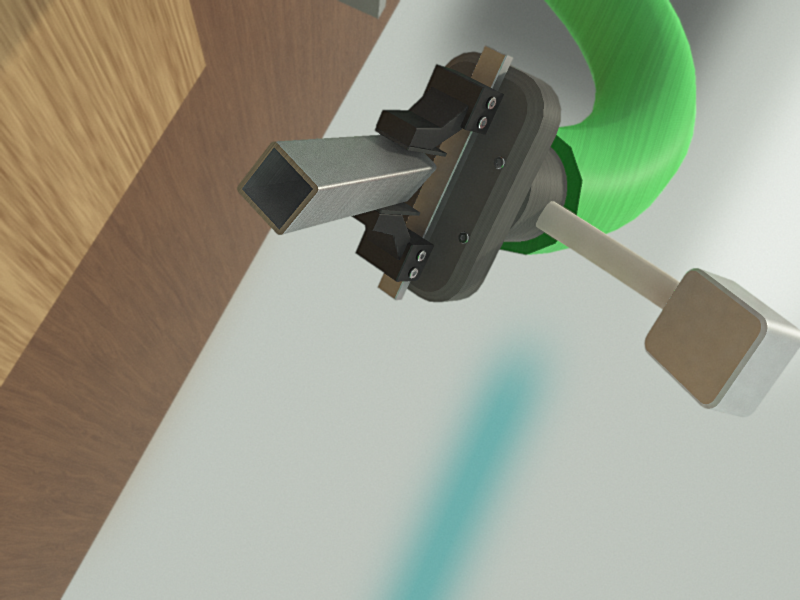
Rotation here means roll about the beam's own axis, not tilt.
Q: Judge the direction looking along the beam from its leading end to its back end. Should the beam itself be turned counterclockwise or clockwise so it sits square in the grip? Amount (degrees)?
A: counterclockwise, 19°
